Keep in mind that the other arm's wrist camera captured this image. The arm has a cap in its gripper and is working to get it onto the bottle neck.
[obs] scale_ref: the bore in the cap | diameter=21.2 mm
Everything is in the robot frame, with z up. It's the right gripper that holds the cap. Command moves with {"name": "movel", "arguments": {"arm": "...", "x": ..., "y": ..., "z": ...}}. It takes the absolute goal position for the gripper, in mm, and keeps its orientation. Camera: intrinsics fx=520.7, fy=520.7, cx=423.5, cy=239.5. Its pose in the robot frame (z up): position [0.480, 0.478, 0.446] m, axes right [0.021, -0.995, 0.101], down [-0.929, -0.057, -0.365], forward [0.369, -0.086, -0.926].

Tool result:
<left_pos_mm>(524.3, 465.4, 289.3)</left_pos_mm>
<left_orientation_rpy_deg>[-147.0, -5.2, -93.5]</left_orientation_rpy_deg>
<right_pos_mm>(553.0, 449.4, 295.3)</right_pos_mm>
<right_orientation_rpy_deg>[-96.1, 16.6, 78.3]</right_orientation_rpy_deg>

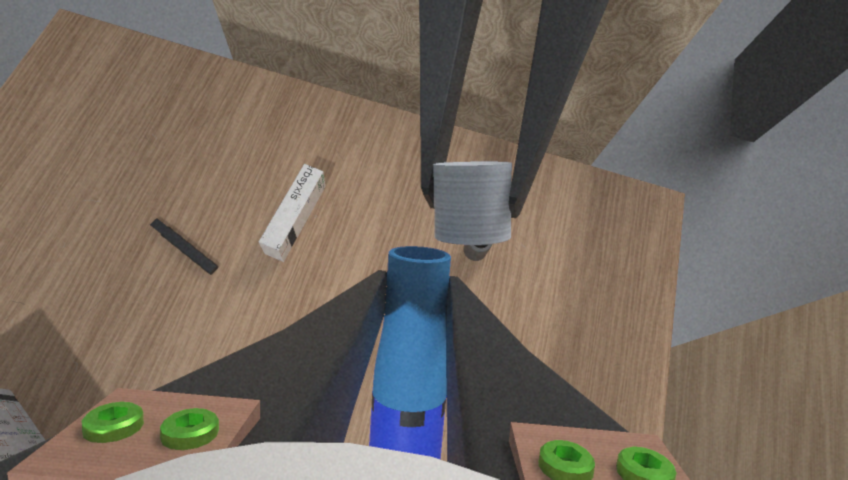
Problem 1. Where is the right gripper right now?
(553.0, 449.4, 295.3)
